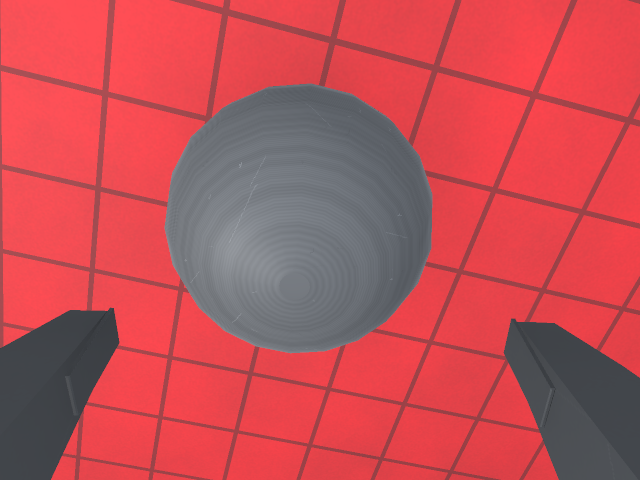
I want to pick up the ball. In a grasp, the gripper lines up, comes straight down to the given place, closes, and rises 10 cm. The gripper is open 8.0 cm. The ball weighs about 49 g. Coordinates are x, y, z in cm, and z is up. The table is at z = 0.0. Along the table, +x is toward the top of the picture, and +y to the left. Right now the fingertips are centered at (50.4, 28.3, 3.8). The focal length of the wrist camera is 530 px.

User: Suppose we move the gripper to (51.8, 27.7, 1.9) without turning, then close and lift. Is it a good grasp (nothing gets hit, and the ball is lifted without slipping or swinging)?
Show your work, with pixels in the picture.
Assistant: Open fingertips: (160, 226) and (516, 236)
Their height above the table: 1.9 cm
Way in: clear.
The fingers overlap it by 3.4 cm from their tips.
Width at the pads: 5.3 cm
Once gripped, the pads press on it about 10° from head-on.
Weight: about 49 g
Center of mass: (300, 219), 0.6 cm horizontally from the middle of where it's gripped
The pads can hold that.
Answer: Yes.
